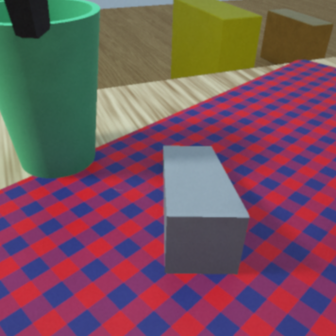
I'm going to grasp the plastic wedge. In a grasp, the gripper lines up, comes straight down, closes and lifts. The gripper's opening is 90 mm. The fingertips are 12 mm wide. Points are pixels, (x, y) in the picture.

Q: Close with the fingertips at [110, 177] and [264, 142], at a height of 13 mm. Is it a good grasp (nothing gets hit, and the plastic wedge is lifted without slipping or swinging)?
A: No
